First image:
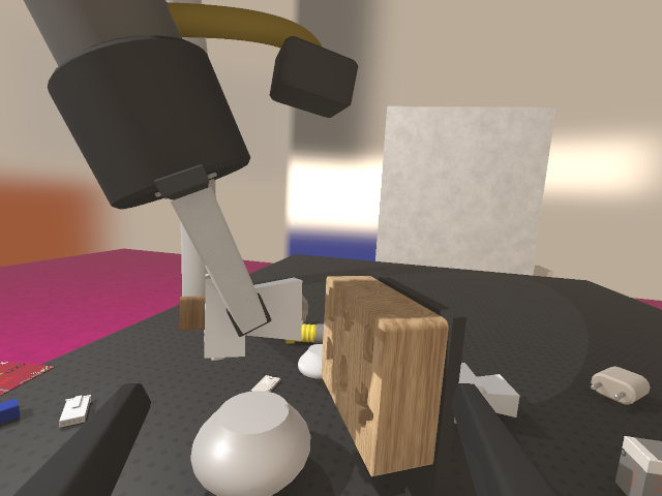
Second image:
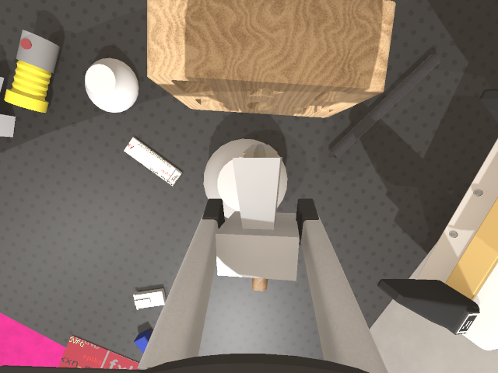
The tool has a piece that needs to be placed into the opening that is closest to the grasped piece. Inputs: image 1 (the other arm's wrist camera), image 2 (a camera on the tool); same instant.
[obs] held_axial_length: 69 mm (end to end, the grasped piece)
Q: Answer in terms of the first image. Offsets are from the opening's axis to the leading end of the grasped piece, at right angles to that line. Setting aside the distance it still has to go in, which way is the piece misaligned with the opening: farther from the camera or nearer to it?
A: Nearer
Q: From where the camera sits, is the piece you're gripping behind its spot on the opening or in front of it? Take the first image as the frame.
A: In front
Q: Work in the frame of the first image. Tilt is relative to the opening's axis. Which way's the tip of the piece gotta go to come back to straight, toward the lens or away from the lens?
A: Toward
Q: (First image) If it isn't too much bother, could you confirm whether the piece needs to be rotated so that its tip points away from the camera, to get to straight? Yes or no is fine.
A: No
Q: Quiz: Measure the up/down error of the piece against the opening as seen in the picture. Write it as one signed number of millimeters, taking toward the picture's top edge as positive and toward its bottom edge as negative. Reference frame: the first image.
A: +10.2 mm
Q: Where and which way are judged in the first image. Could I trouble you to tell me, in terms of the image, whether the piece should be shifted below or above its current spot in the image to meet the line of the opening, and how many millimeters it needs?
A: Below, 10.2 mm
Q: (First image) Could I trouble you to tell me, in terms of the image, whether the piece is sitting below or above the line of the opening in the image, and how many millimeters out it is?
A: Above, 10.2 mm
